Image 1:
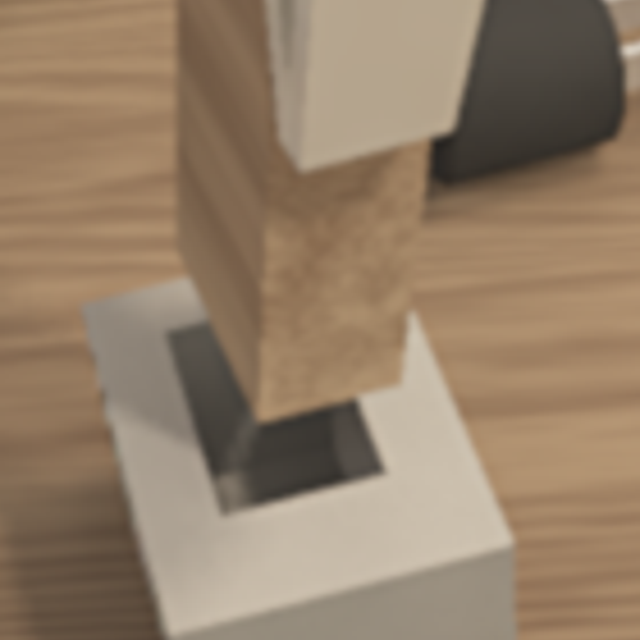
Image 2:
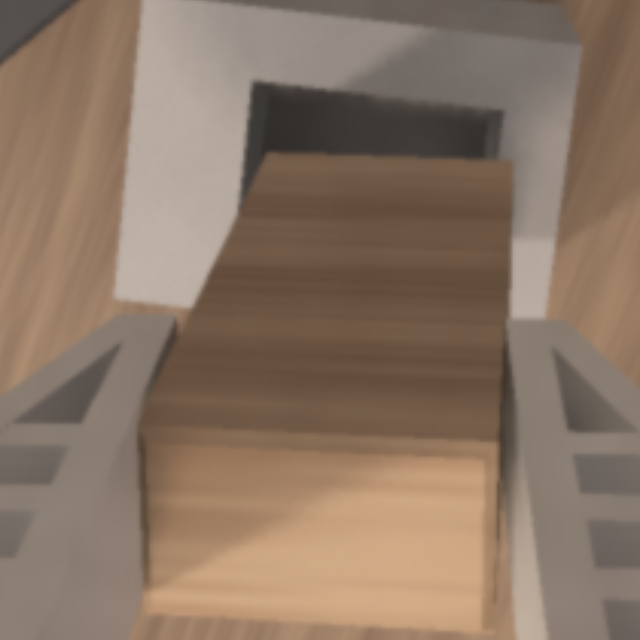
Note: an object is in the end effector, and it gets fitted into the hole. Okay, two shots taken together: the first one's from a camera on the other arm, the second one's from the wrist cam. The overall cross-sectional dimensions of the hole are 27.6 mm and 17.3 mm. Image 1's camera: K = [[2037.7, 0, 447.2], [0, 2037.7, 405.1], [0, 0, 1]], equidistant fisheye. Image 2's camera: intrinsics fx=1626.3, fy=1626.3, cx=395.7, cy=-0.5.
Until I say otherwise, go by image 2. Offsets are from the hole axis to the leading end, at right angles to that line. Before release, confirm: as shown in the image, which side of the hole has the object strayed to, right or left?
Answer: Right
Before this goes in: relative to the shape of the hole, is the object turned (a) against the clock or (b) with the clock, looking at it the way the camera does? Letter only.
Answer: a
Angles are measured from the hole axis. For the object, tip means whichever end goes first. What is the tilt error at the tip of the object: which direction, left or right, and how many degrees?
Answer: Right, 3°
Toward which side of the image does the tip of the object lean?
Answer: Right
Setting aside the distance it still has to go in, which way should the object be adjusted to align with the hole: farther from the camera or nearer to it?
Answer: Nearer
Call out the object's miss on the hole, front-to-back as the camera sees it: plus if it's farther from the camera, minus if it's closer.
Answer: +3.0 mm
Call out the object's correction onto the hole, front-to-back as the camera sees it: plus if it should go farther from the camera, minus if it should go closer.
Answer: -3.0 mm
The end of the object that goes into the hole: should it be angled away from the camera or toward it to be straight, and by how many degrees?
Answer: Away from the camera, 7°
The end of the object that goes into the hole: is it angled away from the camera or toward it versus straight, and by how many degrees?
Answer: Toward the camera, 7°
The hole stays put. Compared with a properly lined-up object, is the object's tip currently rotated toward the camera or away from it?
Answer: The tip is rotated 7° toward the camera.
